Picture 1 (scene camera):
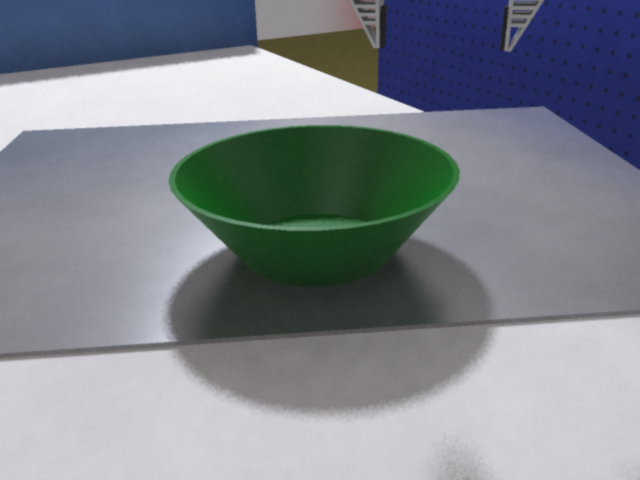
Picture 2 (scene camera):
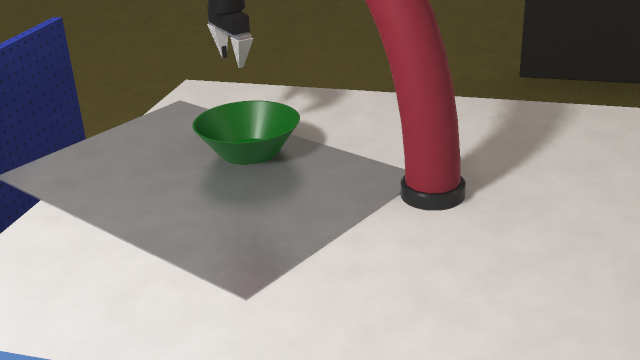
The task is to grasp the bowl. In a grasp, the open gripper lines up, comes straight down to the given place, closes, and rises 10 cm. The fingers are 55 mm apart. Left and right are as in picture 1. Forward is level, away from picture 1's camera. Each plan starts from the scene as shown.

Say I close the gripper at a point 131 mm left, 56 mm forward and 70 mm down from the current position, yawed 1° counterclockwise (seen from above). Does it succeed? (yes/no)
no

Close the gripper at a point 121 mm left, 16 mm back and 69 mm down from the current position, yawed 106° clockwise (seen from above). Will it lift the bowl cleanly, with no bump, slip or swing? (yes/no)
no

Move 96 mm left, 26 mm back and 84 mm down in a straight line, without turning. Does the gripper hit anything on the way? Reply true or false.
true

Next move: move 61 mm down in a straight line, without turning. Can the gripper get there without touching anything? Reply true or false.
true

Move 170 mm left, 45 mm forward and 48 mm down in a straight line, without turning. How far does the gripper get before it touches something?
All the way

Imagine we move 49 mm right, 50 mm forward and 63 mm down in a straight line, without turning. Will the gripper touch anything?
No
